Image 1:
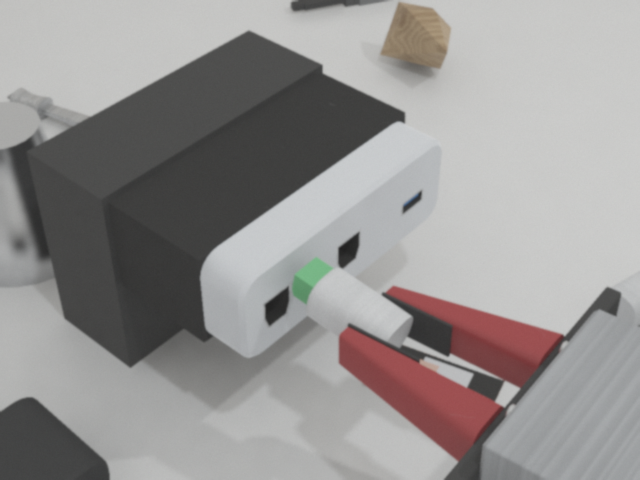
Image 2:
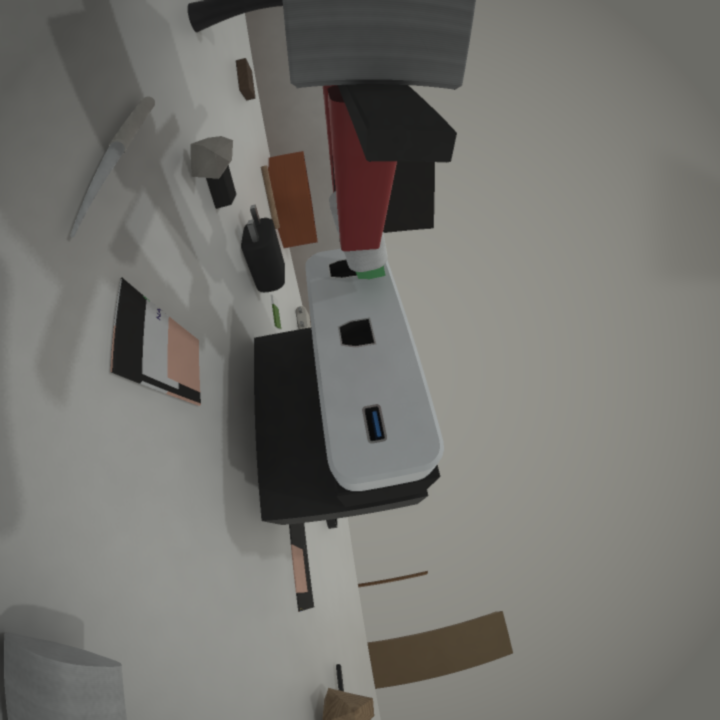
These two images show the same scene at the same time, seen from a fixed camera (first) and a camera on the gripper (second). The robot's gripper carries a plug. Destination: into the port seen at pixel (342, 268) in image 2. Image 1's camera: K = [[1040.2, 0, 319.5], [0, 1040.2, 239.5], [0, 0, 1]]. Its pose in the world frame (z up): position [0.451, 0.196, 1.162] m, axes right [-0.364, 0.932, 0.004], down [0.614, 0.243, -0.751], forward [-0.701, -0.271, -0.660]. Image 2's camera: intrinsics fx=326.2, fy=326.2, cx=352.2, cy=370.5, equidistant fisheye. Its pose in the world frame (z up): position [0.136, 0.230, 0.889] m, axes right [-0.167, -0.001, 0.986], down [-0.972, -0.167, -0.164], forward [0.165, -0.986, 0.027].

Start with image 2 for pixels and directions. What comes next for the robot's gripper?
Swing the plug's back end 8° right and 4° to the far side, pivoting on its leading end. Roll it 3° counterclockwise, as seen from its back end. Shift the plug 12.8 mm left and 7.0 mm to the far side. Then guide it straight in.
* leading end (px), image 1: [302, 277]
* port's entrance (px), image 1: [277, 307]
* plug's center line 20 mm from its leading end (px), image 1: [347, 307]
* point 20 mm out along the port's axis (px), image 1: [319, 334]
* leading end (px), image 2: [370, 269]
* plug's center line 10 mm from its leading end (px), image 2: [366, 254]
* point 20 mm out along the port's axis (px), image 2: [339, 236]
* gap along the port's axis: 4.8 mm
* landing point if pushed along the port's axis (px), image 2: [370, 276]
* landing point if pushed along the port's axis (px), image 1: [292, 271]
